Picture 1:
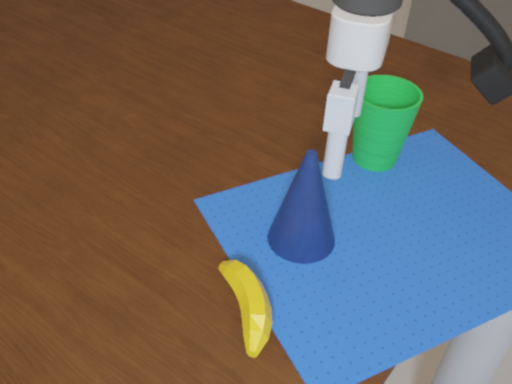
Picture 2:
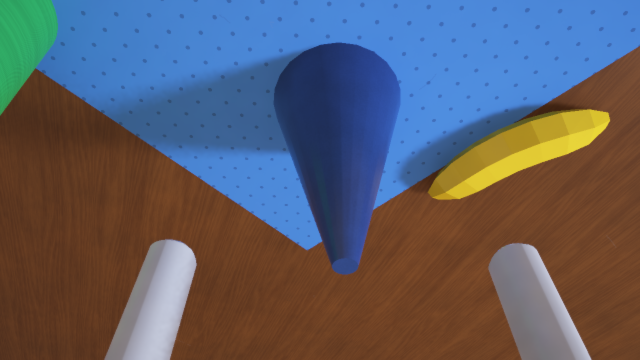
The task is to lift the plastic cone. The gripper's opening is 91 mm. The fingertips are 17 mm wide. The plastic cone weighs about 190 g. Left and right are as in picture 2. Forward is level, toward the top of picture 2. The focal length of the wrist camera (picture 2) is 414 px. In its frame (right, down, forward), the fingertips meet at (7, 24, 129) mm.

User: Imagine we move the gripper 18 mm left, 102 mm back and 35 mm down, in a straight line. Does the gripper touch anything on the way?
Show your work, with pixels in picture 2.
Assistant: Path of the gripper's tip: (342, 255) to (300, 324)
Height above the table: 138 mm to 103 mm
Nothing is in the way.
Answer: No.

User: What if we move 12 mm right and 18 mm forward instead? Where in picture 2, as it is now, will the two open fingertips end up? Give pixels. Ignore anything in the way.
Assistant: (224, 214) and (546, 218)
